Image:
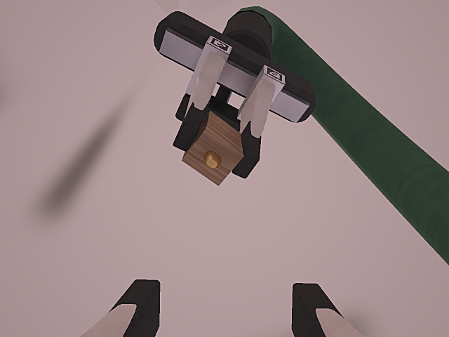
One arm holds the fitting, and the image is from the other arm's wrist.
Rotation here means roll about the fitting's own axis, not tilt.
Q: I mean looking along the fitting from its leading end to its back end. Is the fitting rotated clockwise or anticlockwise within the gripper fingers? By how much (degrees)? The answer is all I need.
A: 11 deg clockwise
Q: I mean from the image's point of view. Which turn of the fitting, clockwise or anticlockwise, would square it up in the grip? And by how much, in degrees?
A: 11 deg anticlockwise
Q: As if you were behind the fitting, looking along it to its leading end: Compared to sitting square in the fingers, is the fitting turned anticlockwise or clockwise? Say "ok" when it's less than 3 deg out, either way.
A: Anticlockwise
